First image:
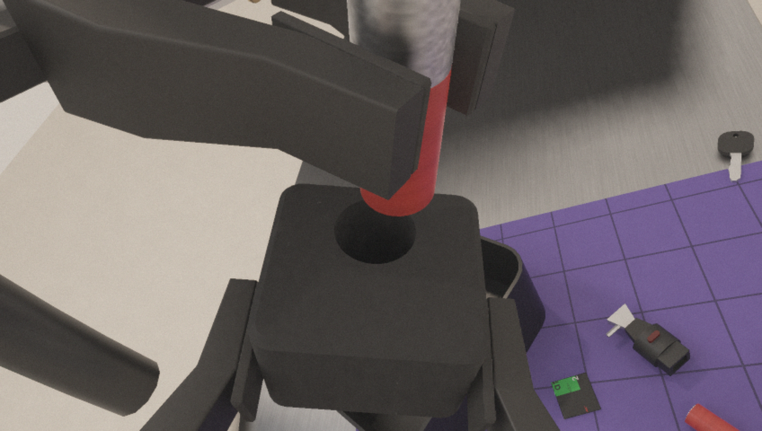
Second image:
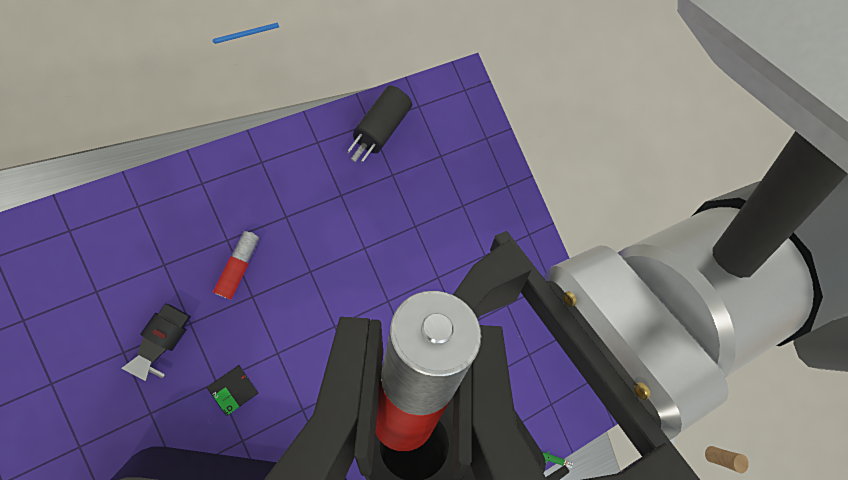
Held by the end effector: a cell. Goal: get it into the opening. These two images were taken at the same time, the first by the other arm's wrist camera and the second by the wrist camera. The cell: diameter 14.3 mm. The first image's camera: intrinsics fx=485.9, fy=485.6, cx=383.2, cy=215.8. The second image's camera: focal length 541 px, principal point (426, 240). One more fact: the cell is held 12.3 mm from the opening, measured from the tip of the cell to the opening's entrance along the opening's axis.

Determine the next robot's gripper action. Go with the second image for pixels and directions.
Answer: Tilt the cell's tail end 6° left, pivoting on its tip. Shift the cell 2.8 mm right and 2.6 mm toward the bottom of the picture. Then slide it straight in.
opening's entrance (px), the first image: (375, 229)
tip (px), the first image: (397, 186)
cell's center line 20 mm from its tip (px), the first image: (400, 107)
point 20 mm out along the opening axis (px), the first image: (380, 160)
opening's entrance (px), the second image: (414, 443)
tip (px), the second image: (403, 419)
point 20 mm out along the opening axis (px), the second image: (415, 421)
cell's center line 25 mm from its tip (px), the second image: (416, 383)
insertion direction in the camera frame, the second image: [-0.04, 0.56, 0.83]
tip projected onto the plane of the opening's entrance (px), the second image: (403, 433)
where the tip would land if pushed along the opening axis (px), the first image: (392, 226)
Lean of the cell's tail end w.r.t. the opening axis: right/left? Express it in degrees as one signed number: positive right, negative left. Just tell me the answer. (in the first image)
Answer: -3
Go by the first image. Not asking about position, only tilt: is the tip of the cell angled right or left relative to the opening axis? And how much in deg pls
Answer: right, 3°
